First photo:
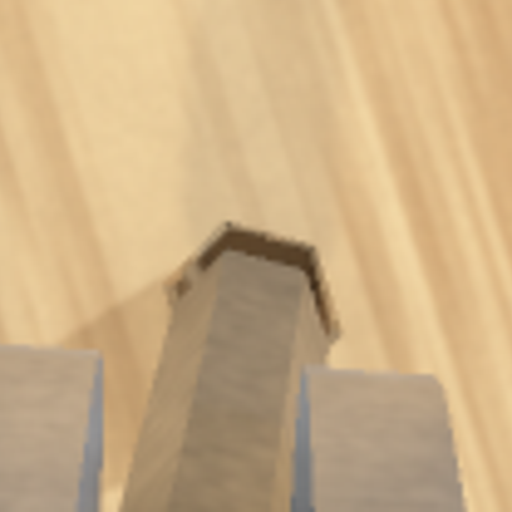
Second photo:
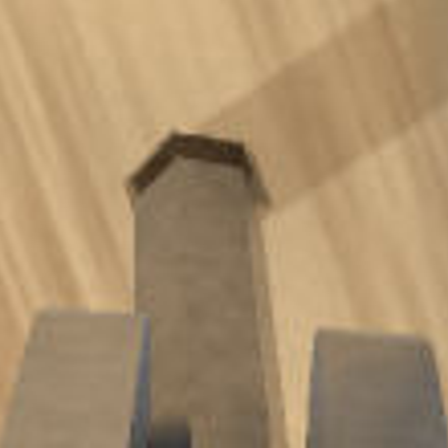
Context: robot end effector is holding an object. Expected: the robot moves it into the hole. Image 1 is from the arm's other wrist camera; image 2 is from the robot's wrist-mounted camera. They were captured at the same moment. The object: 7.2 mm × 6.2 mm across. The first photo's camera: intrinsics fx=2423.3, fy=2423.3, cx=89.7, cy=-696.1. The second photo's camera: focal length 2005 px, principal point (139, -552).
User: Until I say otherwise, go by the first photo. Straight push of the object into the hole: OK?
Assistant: Yes. It's lined up and straight, so guide it straight in.
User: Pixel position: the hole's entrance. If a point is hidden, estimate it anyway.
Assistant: (252, 310)
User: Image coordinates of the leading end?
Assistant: (252, 321)
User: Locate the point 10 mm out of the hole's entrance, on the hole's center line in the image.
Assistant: (232, 411)
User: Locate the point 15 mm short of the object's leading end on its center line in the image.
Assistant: (221, 485)
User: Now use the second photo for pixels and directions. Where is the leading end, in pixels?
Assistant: (197, 209)
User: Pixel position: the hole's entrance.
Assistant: (198, 195)
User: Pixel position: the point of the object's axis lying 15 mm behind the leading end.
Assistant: (209, 387)
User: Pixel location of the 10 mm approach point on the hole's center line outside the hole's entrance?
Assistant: (205, 305)
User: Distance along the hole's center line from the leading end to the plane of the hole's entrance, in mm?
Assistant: 1.3 mm
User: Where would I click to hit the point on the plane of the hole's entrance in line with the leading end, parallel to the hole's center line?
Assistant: (196, 195)
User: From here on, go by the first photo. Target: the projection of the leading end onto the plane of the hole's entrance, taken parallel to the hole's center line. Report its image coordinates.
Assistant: (254, 309)
